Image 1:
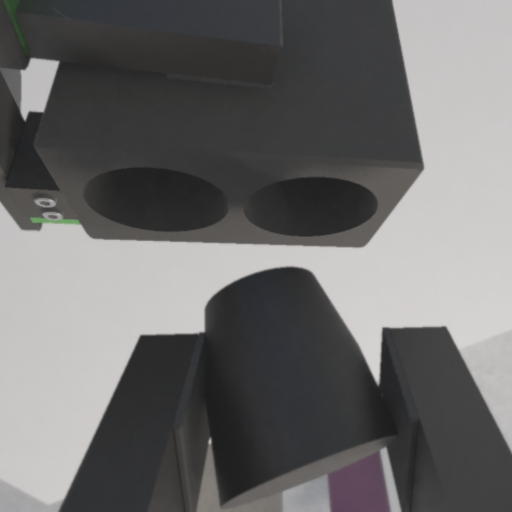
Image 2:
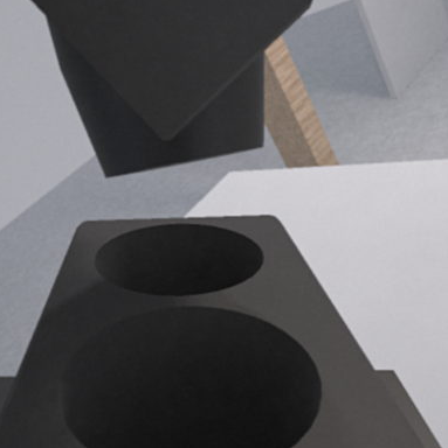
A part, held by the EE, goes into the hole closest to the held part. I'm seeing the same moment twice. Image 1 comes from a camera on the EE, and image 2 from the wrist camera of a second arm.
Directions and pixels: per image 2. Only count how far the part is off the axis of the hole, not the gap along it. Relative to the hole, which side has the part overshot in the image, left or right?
Right
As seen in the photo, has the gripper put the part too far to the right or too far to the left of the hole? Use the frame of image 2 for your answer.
It has put it too far to the right.
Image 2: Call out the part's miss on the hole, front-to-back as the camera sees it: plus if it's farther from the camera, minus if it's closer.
-10.2 mm
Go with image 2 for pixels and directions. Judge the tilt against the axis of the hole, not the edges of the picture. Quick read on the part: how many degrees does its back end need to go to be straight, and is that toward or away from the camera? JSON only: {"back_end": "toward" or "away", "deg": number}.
{"back_end": "toward", "deg": 15}
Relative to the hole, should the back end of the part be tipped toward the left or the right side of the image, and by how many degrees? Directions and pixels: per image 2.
Toward the right side, 10 degrees
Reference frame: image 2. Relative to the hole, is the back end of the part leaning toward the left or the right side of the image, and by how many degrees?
Toward the left side, 10 degrees
